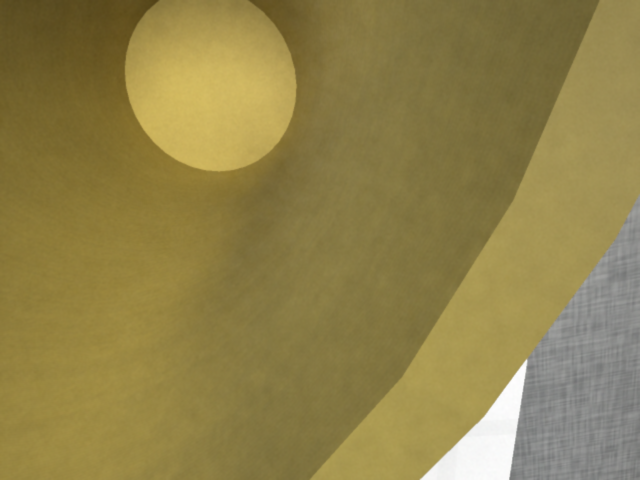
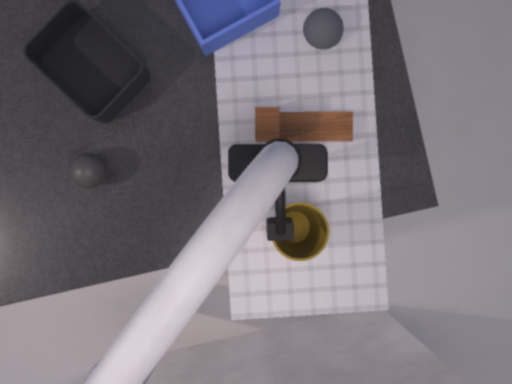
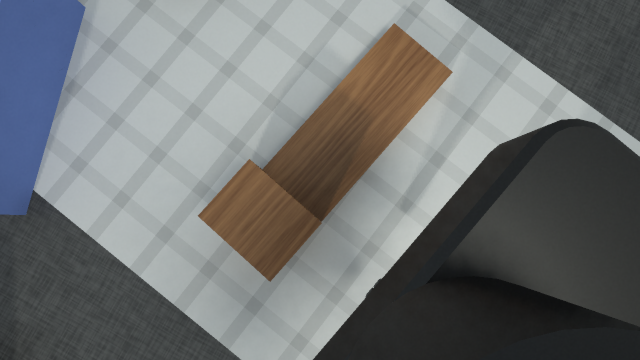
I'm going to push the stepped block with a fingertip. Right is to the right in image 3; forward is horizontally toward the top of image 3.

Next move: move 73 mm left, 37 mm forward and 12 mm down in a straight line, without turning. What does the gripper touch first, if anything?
The stepped block
